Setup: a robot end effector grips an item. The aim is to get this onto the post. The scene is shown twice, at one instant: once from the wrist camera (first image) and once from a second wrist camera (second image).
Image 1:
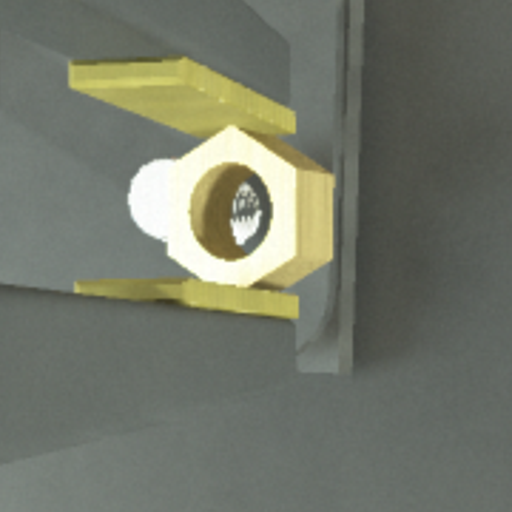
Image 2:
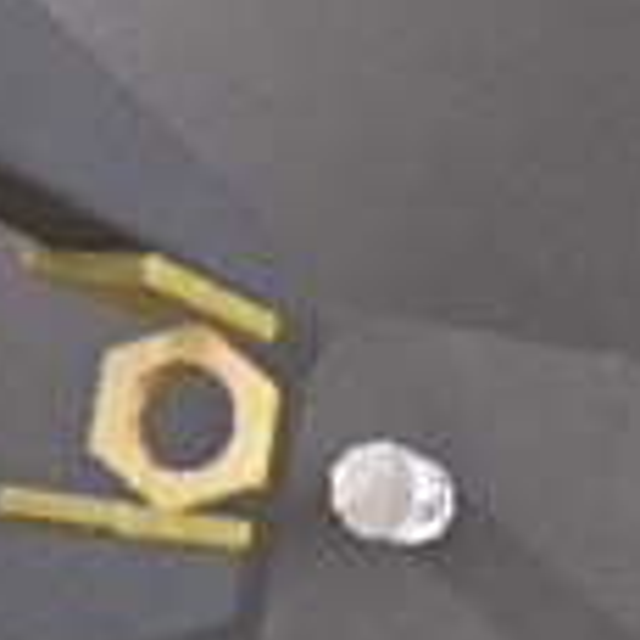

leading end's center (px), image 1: (272, 216)
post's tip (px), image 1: (164, 198)
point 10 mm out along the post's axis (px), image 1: (116, 187)
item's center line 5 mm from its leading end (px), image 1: (241, 213)
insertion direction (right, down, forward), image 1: [0.20, -0.05, 0.98]
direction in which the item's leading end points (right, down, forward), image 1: [0.36, -0.07, 0.93]
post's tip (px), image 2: (377, 489)
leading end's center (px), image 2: (192, 425)
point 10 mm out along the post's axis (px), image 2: (351, 481)
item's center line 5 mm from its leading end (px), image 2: (184, 419)
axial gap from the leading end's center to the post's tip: 7.7 mm
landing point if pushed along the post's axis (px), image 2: (219, 434)
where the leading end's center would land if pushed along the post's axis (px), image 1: (303, 223)

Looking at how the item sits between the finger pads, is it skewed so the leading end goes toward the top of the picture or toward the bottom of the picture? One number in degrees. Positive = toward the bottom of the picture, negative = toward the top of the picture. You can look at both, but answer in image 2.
2

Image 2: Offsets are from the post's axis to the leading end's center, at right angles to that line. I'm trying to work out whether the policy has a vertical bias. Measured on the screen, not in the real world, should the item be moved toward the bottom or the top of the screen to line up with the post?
Bottom

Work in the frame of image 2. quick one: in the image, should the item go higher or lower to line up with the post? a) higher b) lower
b

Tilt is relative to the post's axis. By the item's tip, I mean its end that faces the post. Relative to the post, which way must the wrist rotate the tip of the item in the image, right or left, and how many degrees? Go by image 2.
Right, 10 degrees

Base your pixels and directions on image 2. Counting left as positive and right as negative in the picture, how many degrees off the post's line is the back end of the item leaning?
-10°

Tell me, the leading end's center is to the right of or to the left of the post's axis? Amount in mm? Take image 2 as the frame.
13.5 mm left

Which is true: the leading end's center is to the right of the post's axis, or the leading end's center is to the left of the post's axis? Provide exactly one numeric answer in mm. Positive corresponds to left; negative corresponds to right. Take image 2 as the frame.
13.5
